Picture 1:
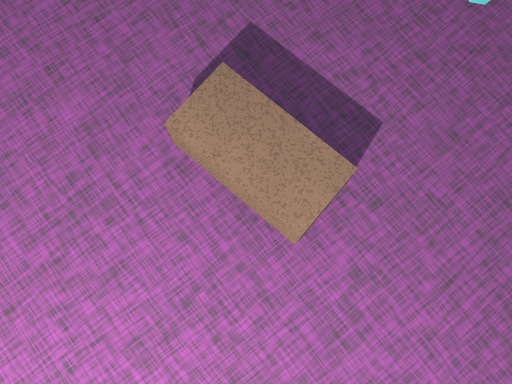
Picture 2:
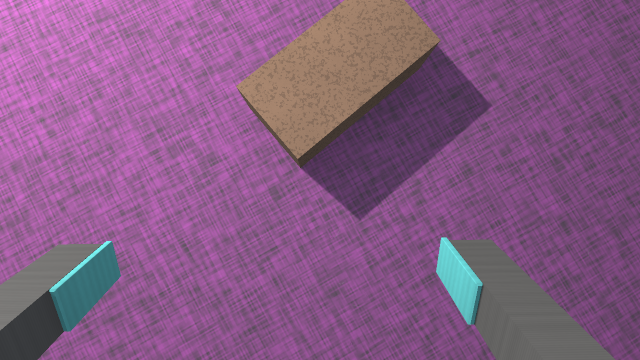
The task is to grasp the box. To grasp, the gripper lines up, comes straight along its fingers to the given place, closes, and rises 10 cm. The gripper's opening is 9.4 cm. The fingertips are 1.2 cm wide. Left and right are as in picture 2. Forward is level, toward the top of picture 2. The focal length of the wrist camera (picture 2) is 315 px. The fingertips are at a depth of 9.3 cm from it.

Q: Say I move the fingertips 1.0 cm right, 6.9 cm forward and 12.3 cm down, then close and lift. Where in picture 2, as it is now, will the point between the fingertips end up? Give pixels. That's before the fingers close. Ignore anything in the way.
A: (313, 130)

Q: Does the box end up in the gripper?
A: No.
